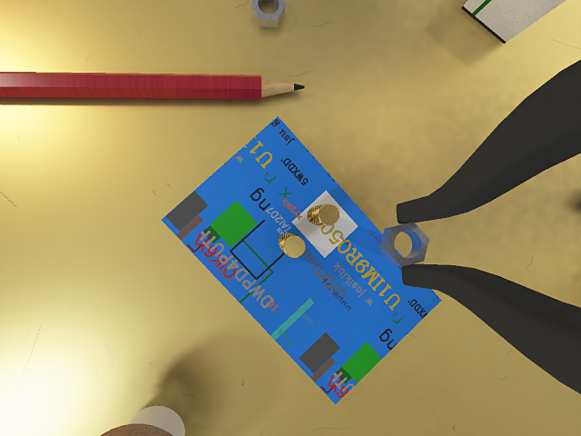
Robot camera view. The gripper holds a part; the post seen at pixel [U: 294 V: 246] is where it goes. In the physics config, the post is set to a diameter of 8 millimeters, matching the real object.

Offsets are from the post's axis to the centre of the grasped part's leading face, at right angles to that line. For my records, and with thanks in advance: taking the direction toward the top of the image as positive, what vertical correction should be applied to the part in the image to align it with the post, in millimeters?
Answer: -1 mm
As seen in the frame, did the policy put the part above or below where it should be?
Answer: Above
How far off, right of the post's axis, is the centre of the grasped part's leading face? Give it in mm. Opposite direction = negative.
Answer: +34
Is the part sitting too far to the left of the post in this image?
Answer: No
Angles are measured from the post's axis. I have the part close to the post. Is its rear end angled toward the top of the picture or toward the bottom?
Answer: Top
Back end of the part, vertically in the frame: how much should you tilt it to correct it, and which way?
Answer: 5.4°, down
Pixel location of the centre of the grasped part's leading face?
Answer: x=399, y=244
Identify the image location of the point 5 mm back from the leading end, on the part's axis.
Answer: x=405, y=244
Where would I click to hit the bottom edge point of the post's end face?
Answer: x=294, y=257
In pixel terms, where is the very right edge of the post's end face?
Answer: x=305, y=246
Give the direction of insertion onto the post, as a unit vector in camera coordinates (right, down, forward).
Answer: [-0.10, 0.00, 0.99]
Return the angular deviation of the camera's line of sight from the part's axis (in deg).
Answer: 22.1°
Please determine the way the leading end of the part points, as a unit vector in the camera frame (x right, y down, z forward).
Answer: [-0.09, 0.09, 0.99]
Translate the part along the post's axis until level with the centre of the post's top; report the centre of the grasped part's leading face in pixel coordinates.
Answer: x=388, y=242
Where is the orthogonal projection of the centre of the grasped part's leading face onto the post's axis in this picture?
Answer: x=297, y=249
